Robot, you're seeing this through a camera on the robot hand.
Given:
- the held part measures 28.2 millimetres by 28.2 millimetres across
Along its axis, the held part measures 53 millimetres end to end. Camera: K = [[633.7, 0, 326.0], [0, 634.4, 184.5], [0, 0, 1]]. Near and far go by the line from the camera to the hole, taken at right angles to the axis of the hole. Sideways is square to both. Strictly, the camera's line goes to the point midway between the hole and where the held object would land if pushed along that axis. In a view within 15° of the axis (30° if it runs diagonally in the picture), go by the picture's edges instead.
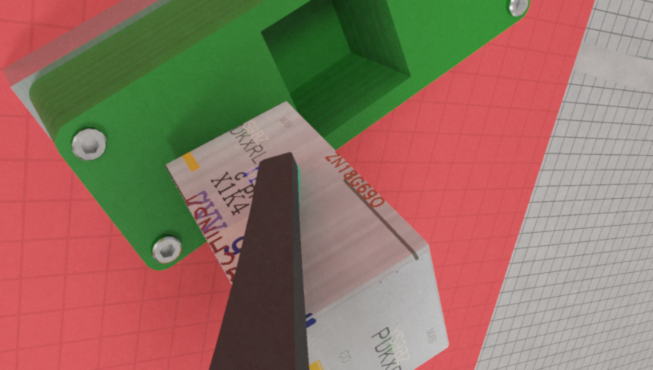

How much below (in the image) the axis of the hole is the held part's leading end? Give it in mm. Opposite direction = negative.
34.8

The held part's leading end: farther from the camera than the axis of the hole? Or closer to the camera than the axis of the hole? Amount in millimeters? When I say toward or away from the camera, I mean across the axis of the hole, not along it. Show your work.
Tip at [247, 179], hole at [342, 56]
Gap along the axis ≈ 4.7 mm
Pushed straight in, it lands at [239, 172]
Its miss has a component of 27.4 px closer to the camera
Scale that way ≈ 3.69 px/mm
Offset = 27.4 / 3.69 = 7.4 mm
Final answer: 7.4 mm closer

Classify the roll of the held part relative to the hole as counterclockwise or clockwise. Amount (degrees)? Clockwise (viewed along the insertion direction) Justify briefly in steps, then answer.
Across its tip, its midline runs from [193, 209] to [300, 151]
Matched to the hole, that would run from [194, 212] to [299, 148]
So it's rolled about 3° clockwise
Final answer: 3 degrees clockwise

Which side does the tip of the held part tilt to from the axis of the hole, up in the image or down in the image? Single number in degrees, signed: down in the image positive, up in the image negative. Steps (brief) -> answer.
Tip at [247, 179]
50 mm back along its center line: [362, 336]
If it were straight, that would be at [377, 296]
The difference has a component of 44.1 px down in the image
At about 6.11 px/mm, that's 44.1 / 6.11 = 7.2 mm
Its tail end leans asin(7.2 / 50) = 8° that way, so its tip points up in the image
Final answer: -8

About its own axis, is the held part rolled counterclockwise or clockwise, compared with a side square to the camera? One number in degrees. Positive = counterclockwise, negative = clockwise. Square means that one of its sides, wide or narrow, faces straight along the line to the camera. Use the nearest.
-9
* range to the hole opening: 14.9 cm
